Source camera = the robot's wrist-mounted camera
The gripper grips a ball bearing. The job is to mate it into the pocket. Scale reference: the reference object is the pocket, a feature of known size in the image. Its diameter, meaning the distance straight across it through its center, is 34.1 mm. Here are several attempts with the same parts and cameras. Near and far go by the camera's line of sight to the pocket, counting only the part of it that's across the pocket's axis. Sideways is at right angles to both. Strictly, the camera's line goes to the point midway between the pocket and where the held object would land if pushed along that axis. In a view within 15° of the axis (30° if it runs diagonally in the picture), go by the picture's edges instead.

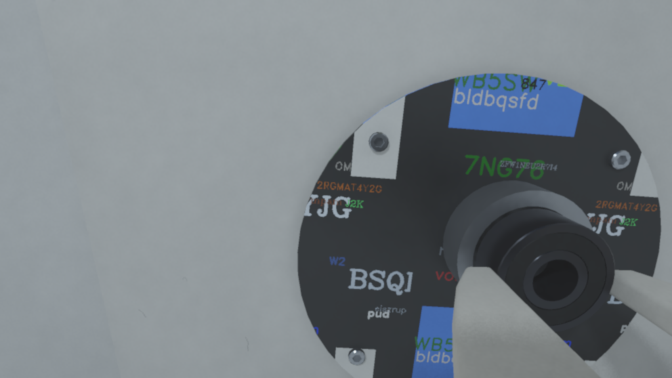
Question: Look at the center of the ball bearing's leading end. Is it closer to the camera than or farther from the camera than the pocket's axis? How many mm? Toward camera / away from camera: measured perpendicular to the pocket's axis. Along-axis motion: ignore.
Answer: 0 mm

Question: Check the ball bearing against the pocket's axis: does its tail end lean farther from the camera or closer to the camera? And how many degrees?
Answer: 0.0 degrees

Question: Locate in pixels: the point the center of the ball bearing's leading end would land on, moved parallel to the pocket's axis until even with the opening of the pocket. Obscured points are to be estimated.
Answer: (526, 257)

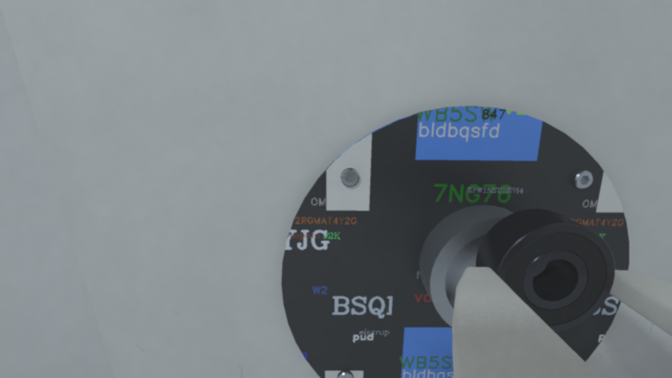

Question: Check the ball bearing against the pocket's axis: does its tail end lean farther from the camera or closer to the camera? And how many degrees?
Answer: 0.0 degrees

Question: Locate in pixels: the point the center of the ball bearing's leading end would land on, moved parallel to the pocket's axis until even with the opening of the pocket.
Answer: (520, 253)

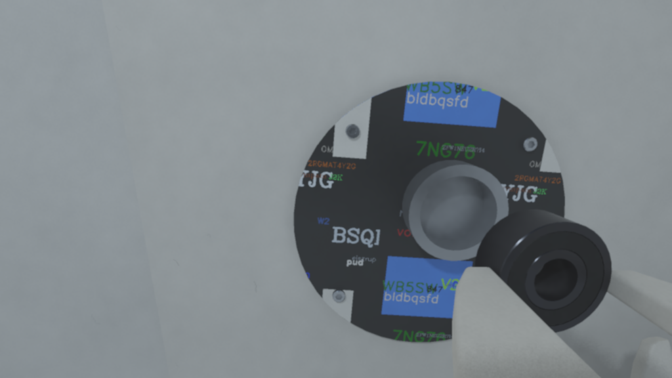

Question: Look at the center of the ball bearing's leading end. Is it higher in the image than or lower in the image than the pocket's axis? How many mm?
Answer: 1 mm lower

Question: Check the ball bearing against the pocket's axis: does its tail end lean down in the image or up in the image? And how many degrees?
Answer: 1.2 degrees up

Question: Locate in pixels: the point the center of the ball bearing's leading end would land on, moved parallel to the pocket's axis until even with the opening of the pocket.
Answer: (469, 216)

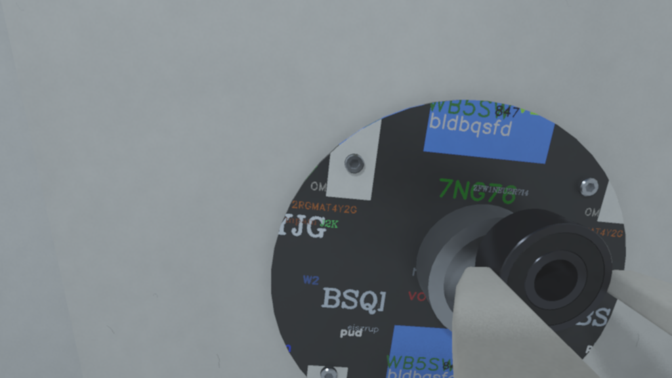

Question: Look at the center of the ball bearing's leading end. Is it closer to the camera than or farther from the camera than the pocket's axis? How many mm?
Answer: 1 mm farther

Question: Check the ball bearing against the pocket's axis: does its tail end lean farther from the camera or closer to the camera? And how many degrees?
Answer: 1.6 degrees farther

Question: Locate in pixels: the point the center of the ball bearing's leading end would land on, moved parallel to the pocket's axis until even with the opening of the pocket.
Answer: (523, 257)

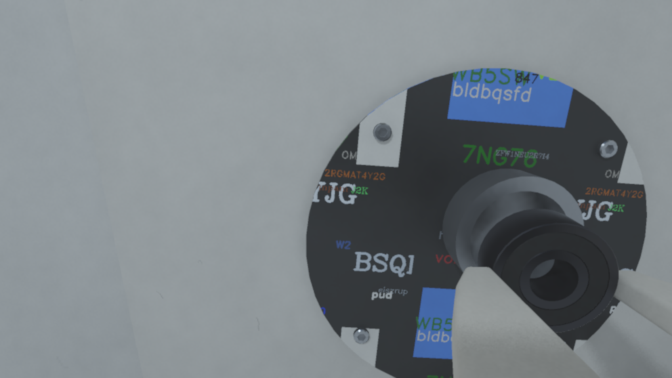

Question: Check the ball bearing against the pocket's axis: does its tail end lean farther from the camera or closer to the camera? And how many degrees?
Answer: 6.0 degrees closer

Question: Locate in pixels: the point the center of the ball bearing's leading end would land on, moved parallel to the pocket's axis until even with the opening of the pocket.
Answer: (515, 246)

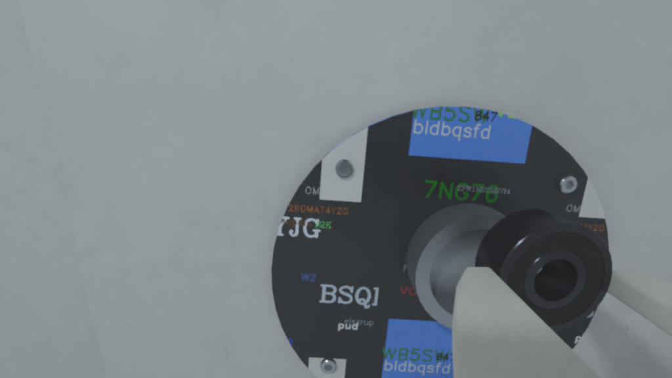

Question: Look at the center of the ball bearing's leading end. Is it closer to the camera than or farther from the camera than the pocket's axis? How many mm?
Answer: 1 mm farther

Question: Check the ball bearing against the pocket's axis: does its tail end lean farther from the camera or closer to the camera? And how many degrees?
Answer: 2.6 degrees farther

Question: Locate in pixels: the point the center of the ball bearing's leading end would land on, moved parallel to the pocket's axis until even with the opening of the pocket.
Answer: (511, 248)

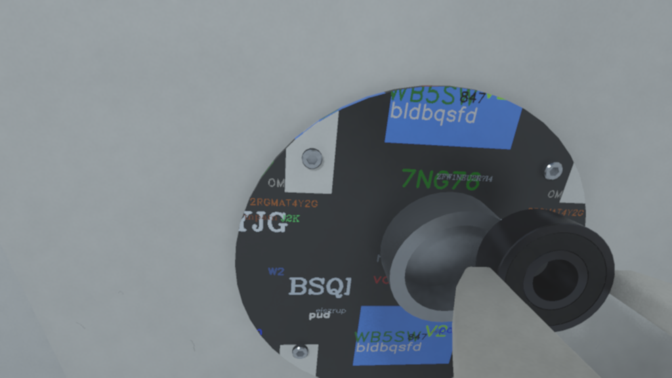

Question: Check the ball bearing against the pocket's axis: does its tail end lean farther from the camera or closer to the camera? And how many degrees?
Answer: 10.6 degrees closer

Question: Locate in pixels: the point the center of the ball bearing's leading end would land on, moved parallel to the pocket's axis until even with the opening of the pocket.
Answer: (519, 250)
